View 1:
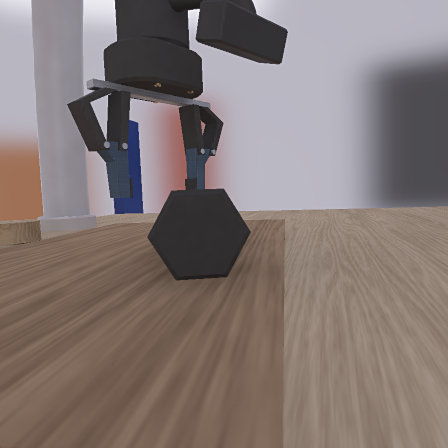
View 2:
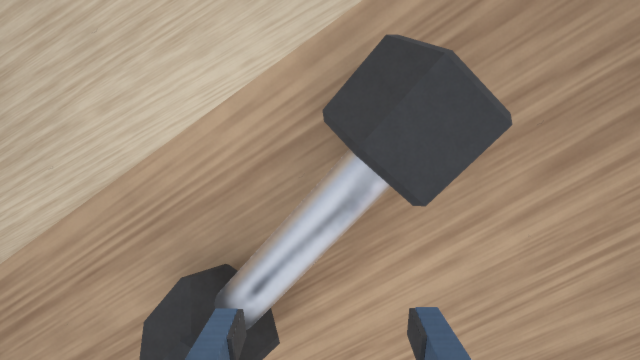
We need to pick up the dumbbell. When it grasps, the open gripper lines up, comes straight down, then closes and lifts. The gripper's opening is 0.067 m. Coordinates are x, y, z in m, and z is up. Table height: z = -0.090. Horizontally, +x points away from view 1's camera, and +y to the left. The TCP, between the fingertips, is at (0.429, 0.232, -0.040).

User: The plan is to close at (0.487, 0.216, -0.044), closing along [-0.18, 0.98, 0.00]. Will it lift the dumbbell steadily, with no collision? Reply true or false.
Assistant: false
